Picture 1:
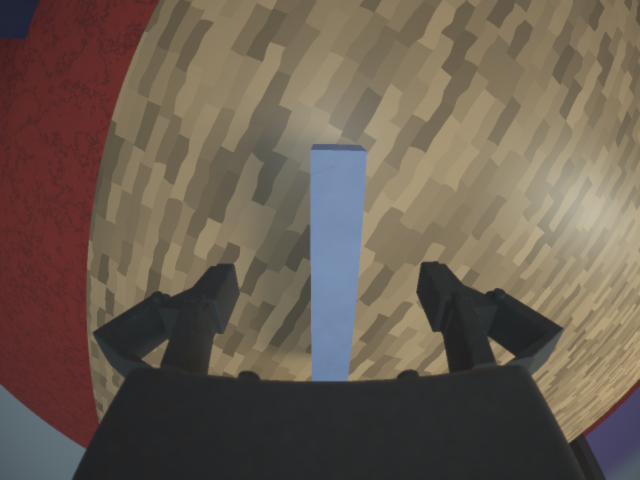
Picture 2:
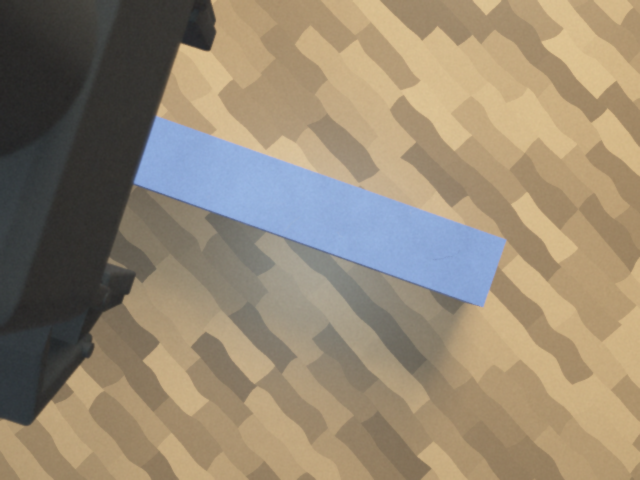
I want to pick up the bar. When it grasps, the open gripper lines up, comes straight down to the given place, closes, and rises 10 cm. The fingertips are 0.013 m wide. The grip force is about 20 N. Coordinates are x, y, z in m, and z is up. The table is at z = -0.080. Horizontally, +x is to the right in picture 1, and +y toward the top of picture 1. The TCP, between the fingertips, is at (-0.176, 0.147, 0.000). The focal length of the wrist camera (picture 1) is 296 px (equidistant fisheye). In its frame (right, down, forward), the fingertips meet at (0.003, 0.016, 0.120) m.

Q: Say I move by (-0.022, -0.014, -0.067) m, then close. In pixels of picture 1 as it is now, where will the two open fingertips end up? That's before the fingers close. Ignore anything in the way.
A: (234, 242) and (352, 240)

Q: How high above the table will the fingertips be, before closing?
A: 0.014 m

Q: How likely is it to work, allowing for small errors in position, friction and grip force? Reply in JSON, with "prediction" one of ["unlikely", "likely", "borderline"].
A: {"prediction": "unlikely"}
